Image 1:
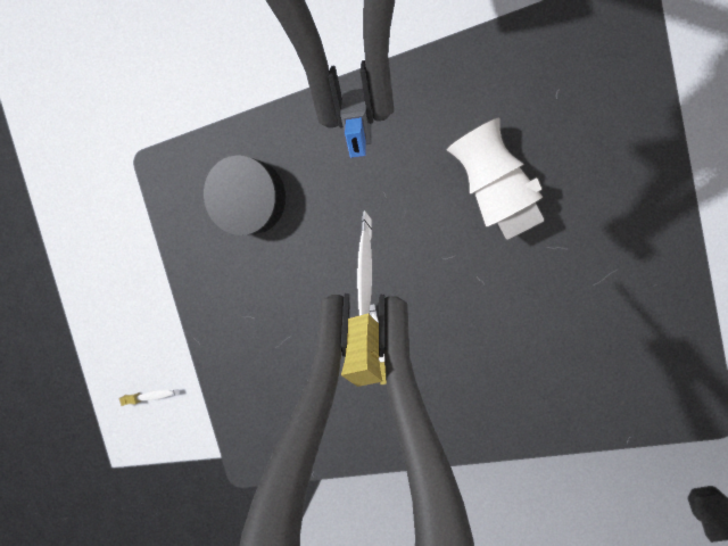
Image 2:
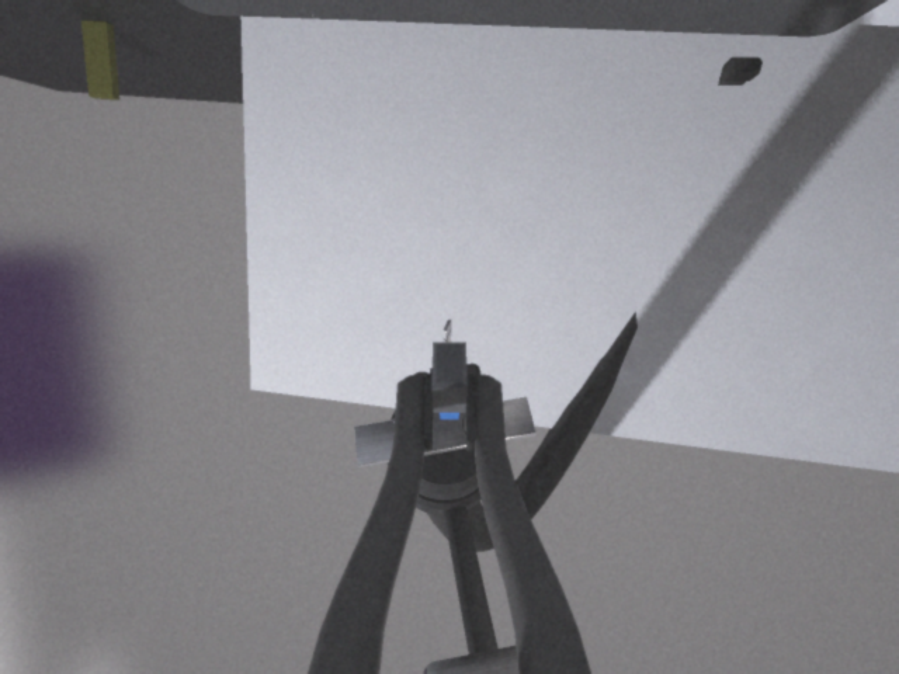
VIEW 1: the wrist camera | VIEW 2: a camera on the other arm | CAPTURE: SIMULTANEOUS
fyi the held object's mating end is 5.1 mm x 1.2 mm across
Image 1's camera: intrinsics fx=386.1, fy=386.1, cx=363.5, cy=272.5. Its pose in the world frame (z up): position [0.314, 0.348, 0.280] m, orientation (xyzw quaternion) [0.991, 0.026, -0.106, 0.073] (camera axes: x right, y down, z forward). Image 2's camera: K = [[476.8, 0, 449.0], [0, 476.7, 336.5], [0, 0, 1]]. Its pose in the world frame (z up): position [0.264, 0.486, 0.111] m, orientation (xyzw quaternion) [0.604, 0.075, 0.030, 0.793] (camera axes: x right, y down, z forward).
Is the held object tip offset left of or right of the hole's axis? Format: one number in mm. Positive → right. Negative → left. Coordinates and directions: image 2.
-1

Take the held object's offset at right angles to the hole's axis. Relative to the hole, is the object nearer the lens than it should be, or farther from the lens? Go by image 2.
Farther

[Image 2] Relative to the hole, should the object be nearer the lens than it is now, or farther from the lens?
Nearer
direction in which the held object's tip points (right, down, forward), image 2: [0.00, -0.51, -0.86]
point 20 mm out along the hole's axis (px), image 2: (449, 429)
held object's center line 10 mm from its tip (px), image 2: (447, 341)
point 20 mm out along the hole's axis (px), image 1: (352, 187)
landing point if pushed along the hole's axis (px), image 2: (447, 320)
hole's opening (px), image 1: (355, 145)
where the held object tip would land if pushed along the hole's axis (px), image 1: (366, 210)
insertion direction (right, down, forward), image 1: [0.02, -0.78, 0.62]
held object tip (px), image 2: (447, 325)
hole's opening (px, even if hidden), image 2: (449, 404)
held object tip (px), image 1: (366, 215)
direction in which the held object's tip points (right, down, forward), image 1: [0.02, -0.78, 0.62]

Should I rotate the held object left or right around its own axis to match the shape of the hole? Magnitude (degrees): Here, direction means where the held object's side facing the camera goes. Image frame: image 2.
20 degrees right

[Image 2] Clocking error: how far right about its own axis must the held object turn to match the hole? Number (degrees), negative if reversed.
20

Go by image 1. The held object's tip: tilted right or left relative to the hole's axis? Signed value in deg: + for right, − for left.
0
